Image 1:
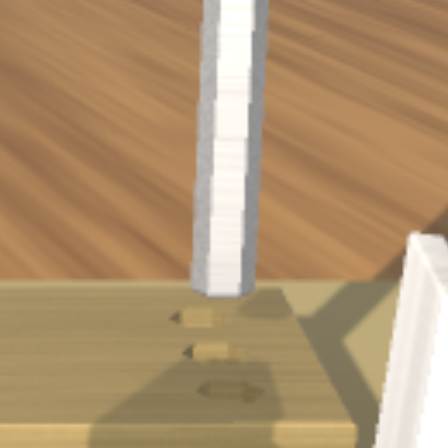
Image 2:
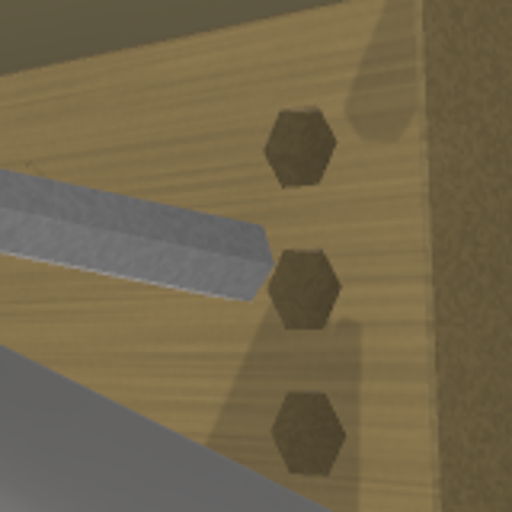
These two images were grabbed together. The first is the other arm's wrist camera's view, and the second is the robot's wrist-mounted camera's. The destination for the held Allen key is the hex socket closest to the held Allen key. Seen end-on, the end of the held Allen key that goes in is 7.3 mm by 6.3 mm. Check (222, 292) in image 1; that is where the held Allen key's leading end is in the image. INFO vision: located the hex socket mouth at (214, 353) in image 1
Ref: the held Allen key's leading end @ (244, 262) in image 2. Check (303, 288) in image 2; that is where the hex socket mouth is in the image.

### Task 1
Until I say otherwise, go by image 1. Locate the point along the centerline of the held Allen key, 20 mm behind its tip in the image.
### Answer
(230, 120)

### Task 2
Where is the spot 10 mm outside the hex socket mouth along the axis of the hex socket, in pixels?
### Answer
(218, 270)

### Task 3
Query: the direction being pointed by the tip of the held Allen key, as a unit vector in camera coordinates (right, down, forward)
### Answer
[-0.03, 0.98, 0.19]

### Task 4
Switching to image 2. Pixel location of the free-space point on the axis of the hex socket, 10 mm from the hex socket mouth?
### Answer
(204, 281)

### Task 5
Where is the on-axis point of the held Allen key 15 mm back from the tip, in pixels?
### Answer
(93, 231)

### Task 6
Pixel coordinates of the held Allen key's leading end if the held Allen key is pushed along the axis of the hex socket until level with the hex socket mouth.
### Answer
(310, 268)

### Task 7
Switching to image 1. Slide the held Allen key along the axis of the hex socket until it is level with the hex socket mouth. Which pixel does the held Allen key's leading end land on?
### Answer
(219, 347)

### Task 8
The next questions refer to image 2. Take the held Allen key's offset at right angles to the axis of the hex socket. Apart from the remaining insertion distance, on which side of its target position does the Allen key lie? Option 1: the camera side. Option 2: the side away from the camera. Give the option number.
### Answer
1

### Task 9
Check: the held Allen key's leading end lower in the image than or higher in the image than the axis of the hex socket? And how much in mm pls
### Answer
1.8 mm higher

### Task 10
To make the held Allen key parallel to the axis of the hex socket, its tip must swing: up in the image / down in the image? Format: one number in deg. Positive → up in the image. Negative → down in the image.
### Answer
6

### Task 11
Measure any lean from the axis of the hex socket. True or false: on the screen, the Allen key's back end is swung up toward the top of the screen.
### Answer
True

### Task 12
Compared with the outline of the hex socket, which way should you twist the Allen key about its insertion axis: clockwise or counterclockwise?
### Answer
Twist it counterclockwise.

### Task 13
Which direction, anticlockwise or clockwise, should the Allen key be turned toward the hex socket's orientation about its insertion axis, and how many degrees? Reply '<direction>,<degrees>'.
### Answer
anticlockwise,7

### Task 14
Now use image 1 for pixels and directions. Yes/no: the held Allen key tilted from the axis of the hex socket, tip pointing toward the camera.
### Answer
Yes
